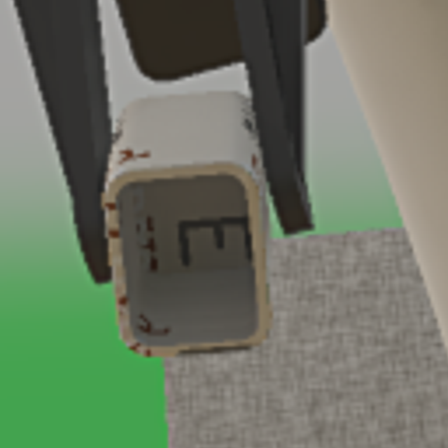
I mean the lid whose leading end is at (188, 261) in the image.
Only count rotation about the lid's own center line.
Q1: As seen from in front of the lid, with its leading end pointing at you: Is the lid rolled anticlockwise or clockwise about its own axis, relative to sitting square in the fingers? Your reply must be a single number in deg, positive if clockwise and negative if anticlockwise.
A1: 11
